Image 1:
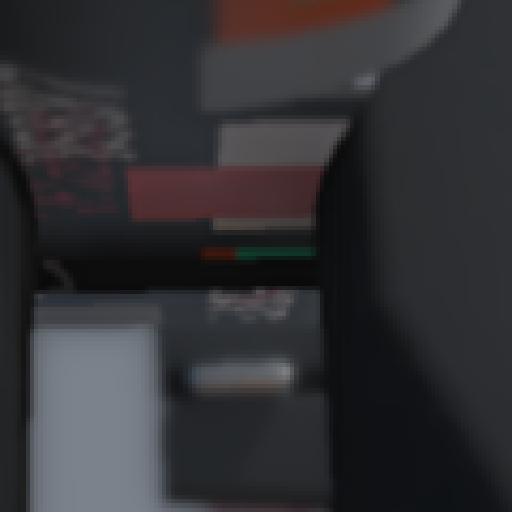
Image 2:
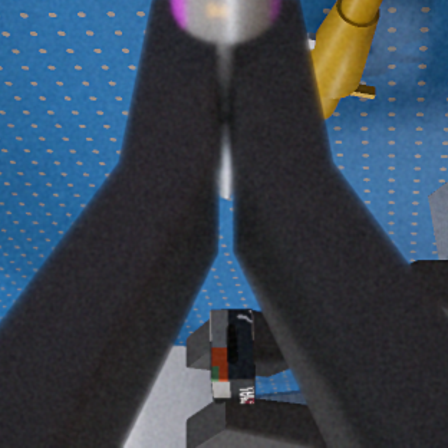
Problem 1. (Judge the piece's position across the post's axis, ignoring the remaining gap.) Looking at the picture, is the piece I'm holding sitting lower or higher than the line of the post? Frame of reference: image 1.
lower
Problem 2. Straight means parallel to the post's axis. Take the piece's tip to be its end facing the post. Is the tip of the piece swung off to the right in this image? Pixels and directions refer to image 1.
No.
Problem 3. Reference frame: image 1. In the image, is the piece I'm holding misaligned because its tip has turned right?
No
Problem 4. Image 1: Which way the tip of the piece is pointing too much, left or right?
It points too much to the left.
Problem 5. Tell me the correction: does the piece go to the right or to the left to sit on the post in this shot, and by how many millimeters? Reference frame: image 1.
To the right, 1.2 millimeters
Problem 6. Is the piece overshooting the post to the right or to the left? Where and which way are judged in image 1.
left
